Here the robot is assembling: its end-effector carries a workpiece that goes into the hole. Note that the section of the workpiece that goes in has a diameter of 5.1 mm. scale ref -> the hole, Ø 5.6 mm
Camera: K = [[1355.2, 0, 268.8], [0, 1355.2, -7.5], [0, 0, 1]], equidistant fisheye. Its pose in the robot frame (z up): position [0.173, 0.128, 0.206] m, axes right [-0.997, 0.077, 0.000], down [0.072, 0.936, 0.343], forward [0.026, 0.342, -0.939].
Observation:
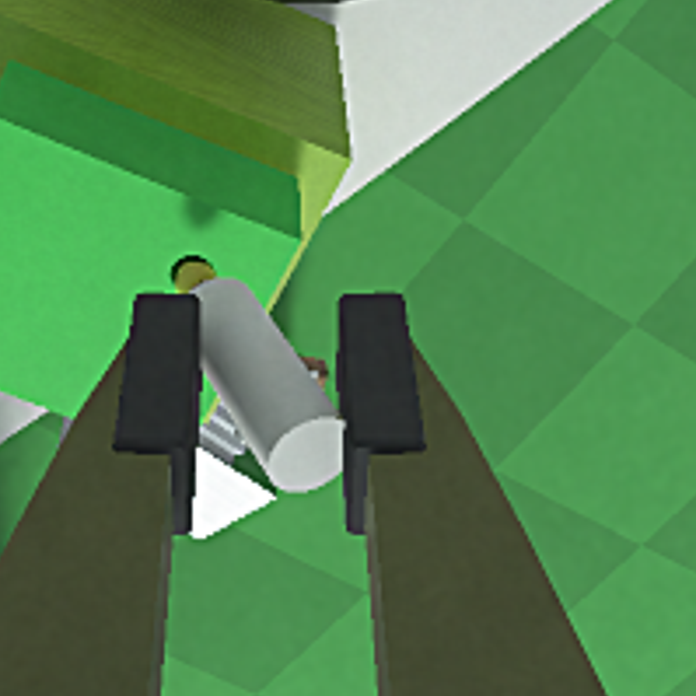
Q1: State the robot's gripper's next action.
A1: Tilt the workpiece's back end 23° to the left, pivoting on its tip. Move the workpiece 2.8 mm away from the viewer. Then guide it straight in.
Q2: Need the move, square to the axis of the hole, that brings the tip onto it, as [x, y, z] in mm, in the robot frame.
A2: [0.2, 2.8, 0.0]
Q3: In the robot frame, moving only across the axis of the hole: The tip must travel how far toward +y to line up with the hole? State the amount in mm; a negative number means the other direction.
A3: 2.8
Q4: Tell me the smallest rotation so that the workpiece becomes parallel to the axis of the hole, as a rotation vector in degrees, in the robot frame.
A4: [4, 23, 0]
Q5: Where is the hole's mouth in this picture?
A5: (192, 274)
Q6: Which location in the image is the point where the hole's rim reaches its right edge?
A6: (215, 277)
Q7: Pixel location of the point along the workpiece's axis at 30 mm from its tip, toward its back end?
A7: (291, 425)
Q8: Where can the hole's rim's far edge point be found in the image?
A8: (191, 293)
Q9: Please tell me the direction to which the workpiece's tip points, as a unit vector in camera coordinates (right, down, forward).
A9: [-0.39, -0.36, 0.85]
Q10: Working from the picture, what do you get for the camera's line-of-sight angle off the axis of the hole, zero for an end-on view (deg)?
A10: 32°
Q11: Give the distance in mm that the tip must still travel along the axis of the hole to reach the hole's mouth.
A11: 4.2 mm
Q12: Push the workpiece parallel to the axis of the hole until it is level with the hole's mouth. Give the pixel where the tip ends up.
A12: (191, 255)
